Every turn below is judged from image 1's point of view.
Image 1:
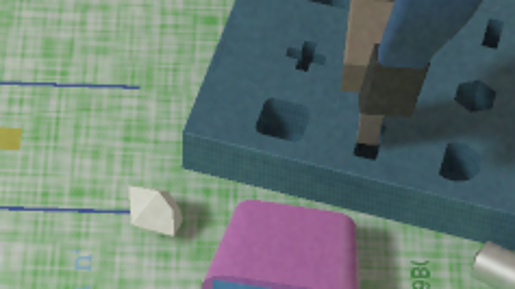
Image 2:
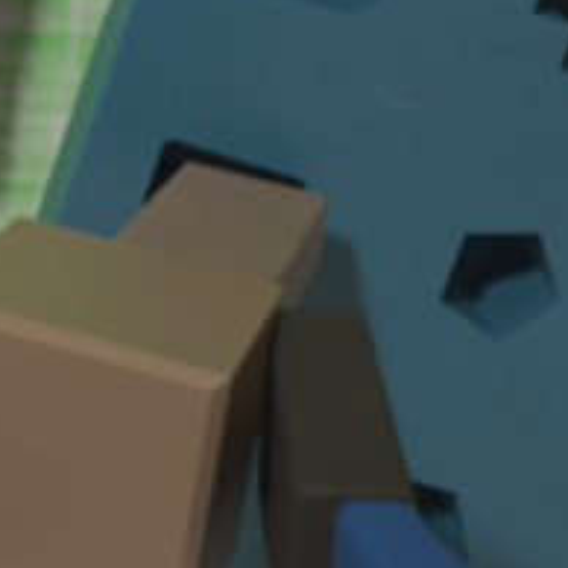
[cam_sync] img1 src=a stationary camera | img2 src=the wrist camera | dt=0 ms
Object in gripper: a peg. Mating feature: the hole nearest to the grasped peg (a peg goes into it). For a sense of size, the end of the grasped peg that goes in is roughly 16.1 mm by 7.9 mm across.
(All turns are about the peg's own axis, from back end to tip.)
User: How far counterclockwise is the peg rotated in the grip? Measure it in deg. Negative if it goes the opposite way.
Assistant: -9
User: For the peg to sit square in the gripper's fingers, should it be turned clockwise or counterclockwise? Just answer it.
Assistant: counterclockwise
